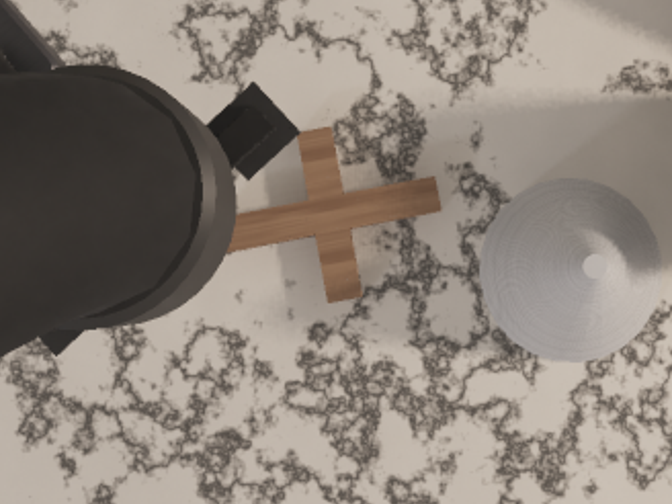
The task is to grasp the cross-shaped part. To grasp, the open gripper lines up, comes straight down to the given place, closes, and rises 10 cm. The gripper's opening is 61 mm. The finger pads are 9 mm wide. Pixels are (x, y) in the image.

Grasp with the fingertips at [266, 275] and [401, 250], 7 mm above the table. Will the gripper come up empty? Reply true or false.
false
